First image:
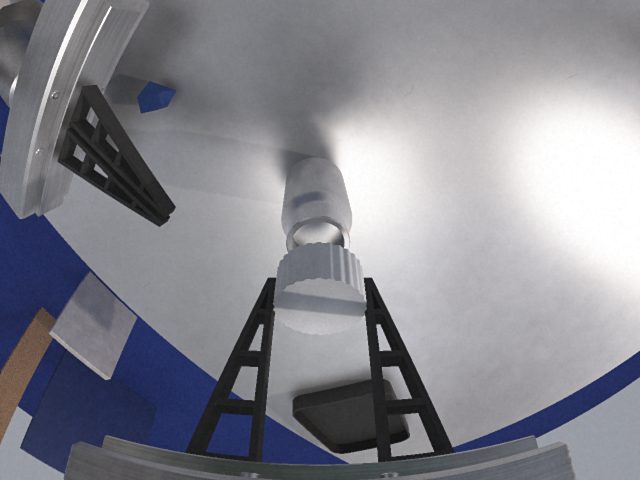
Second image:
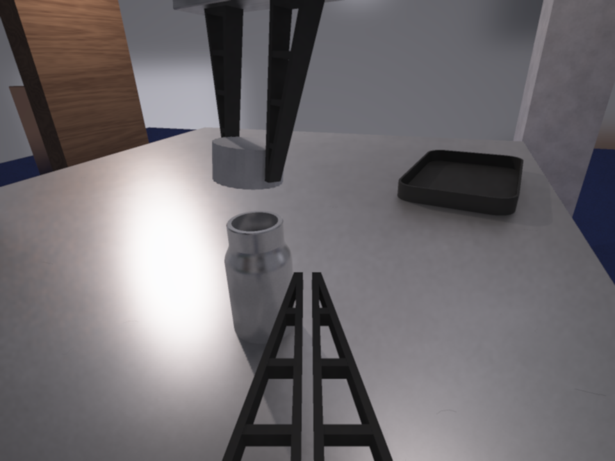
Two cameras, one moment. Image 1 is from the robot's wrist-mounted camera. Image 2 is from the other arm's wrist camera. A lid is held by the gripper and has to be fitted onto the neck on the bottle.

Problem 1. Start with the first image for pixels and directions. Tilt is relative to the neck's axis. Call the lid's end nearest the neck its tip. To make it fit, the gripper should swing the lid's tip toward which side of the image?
Left

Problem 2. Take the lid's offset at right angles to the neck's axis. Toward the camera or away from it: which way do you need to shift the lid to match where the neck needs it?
Away

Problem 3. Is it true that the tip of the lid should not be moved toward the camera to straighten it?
Yes
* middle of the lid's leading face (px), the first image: x=319, y=274
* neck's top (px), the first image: x=318, y=244
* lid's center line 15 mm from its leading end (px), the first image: x=319, y=302
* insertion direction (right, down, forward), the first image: [-0.04, -0.56, 0.83]
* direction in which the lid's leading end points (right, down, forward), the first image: [0.00, -0.65, 0.76]
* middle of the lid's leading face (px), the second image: x=248, y=179
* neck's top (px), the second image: x=254, y=221
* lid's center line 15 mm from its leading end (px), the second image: x=249, y=150
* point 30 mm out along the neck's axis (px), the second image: x=249, y=167
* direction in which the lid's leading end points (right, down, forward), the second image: [-0.09, 0.92, 0.38]
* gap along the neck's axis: 24 mm
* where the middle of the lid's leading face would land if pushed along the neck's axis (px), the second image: x=252, y=222
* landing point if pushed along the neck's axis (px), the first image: x=318, y=241
